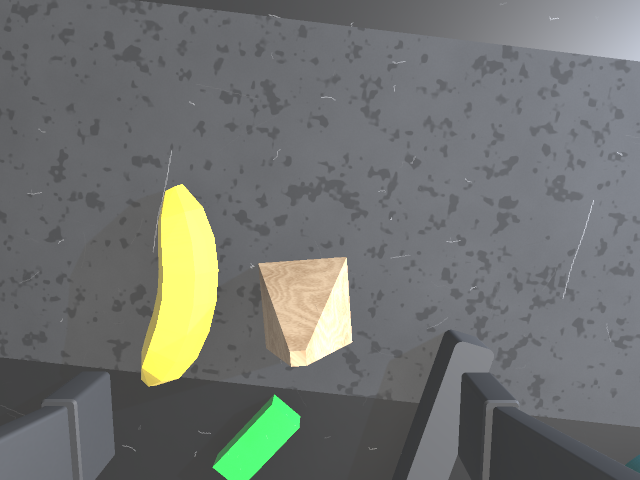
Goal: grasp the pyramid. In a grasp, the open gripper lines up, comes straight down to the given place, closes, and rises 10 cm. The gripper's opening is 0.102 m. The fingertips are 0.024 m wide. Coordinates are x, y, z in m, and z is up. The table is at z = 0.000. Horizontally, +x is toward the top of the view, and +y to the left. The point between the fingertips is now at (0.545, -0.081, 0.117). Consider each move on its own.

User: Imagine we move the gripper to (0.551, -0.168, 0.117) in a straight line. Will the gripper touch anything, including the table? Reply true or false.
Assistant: false

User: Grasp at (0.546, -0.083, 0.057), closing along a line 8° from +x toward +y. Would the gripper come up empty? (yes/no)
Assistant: no

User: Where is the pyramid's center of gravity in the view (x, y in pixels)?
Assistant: (304, 314)

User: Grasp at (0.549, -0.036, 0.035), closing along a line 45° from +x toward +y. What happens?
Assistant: A finger catches its edge, and pushes it aside.

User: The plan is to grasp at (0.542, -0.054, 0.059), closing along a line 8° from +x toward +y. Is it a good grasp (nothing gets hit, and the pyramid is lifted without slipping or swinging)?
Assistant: No

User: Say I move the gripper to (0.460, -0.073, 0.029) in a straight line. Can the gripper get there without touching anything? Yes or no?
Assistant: Yes
